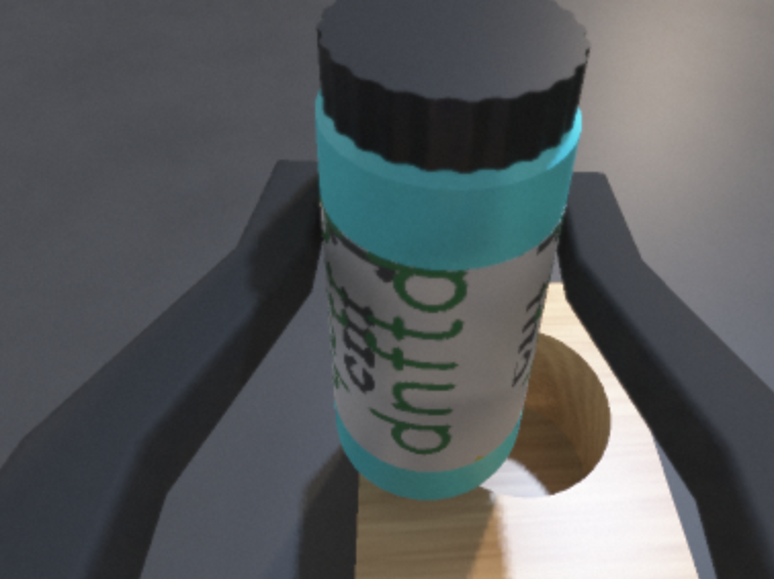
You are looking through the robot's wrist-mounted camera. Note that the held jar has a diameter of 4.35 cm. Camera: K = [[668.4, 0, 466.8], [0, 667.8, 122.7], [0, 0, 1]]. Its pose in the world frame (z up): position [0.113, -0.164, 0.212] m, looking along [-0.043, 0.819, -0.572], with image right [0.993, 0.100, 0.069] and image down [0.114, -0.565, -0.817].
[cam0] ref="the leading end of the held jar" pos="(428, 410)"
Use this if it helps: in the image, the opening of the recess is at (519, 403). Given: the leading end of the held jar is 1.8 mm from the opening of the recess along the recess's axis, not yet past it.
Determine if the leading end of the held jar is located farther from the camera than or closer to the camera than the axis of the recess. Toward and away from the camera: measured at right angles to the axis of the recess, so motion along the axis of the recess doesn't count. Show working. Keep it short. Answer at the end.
Bottom at (428, 410), recess at (519, 403)
Gap along the axis ≈ 1.8 mm
Pushed straight in, it lands at (428, 414)
Its miss has a component of 25.8 px closer to the camera
Scale that way ≈ 3.76 px/mm
Offset = 25.8 / 3.76 = 6.9 mm
Answer: closer
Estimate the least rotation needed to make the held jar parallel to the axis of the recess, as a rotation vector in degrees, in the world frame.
[0, 0, 0]
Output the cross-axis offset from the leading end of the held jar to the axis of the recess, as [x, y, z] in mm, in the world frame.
[21.7, 6.3, 0.0]
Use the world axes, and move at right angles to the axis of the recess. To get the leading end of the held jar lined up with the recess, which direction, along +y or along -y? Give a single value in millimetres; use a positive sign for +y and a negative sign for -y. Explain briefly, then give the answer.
Move right ≈ 21.6 mm, along [1.00, -0.03, 0.00]
Move farther from the camera ≈ 6.9 mm, along [0.03, 1.00, 0.00]
y: 21.6 × -0.03 + 6.9 × 1.0 = 6.3 mm
Answer: +6.3
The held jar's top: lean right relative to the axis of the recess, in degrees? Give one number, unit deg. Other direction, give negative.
0
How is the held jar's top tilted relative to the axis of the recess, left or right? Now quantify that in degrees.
0 deg
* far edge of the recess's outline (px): (524, 328)
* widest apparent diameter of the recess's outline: 188 px
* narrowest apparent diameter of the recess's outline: 165 px
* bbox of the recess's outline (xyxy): [427, 327, 610, 497]
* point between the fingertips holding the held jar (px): (442, 189)
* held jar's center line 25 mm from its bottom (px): (433, 345)
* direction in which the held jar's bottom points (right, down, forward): [-0.07, 0.82, 0.57]
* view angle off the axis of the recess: 33 deg
